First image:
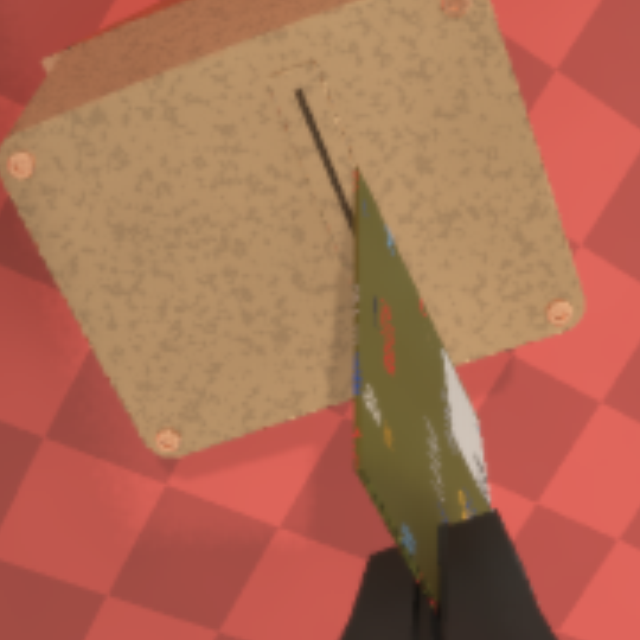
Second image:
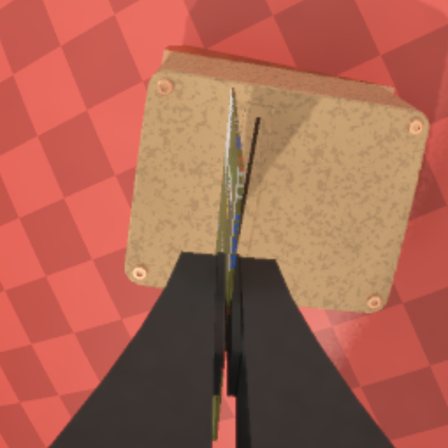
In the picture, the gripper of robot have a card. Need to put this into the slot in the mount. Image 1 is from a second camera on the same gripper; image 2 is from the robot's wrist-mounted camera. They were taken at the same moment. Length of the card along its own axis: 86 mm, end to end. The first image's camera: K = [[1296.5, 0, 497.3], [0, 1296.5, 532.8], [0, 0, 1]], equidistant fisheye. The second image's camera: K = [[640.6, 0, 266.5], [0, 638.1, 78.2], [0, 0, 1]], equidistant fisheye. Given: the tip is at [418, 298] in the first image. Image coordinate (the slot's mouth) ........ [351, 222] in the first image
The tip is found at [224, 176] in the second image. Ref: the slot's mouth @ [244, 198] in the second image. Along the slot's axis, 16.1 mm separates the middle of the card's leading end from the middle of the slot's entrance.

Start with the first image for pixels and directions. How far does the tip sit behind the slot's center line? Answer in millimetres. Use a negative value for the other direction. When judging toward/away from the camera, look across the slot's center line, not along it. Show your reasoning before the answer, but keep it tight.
The first image: tip at [418, 298], slot at [351, 222]
The second image: tip at [224, 176], slot at [244, 198]
Let g be the gap along the axis, d the offset away from the first image's camera, and s the offset to the right in the first image
s ≈ 11.3 mm
In the first image it looks 13.3 mm out along the axis: 0.41 g + 0.91 d - 0.05 s = 13.3
In the second image it looks -6.9 mm out along the axis: 0.32 g - 0.8 d - 0.51 s = -6.9
Solving: g = 16.2 mm, d = 7.9 mm
=> 7.9
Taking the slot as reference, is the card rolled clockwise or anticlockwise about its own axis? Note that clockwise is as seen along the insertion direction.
Anticlockwise
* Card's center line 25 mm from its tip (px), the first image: [425, 372]
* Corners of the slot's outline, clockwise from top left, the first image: [295, 95], [303, 92], [403, 338], [396, 340]
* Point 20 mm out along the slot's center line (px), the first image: [351, 271]
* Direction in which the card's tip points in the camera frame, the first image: [-0.10, -0.62, 0.78]
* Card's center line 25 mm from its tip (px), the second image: [224, 204]
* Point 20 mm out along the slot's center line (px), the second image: [246, 219]
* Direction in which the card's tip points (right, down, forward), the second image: [-0.07, -0.14, 0.99]
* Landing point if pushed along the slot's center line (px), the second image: [223, 162]
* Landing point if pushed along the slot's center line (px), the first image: [414, 257]
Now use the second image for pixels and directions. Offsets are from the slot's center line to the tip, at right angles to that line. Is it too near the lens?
Yes
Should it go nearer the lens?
No
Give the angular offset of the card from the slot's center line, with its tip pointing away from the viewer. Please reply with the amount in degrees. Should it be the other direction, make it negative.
0
